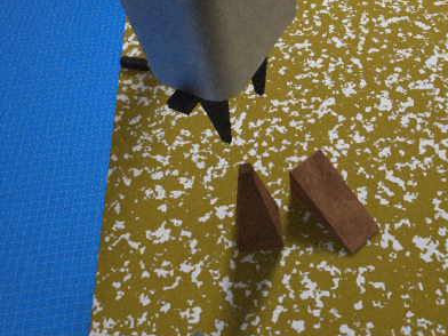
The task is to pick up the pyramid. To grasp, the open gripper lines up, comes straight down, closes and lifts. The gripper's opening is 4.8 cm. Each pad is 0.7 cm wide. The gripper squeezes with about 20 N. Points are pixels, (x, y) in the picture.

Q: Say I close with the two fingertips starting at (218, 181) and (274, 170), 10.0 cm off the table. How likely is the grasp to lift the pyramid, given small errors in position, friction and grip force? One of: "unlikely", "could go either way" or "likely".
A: likely
